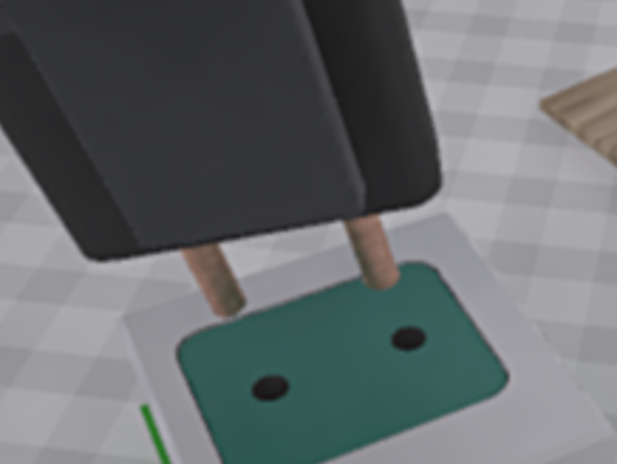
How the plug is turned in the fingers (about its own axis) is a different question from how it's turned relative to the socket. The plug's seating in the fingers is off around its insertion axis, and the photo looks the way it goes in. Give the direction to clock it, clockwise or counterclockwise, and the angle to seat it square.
clockwise, 3°
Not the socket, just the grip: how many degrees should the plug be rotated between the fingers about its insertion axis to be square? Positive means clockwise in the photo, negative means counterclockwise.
3°
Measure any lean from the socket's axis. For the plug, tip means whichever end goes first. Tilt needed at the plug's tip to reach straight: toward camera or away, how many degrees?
Toward, 3°
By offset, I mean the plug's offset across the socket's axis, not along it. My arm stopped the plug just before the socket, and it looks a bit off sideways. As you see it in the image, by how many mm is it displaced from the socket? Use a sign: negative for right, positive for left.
+2.3 mm
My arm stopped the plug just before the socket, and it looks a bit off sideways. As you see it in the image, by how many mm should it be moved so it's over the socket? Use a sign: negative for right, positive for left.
-2.3 mm
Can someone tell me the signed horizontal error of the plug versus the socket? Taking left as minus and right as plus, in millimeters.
-2.3 mm
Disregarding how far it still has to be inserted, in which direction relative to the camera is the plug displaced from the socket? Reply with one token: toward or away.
away
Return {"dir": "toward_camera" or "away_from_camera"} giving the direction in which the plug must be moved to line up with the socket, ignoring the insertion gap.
{"dir": "toward_camera"}
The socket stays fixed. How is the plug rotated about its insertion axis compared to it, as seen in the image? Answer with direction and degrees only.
clockwise 21 degrees
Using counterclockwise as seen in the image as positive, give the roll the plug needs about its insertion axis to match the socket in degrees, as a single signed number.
21
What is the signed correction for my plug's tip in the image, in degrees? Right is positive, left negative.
-8°
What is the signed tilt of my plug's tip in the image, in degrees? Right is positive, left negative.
8°
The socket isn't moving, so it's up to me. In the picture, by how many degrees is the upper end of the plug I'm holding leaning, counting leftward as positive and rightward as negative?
8°
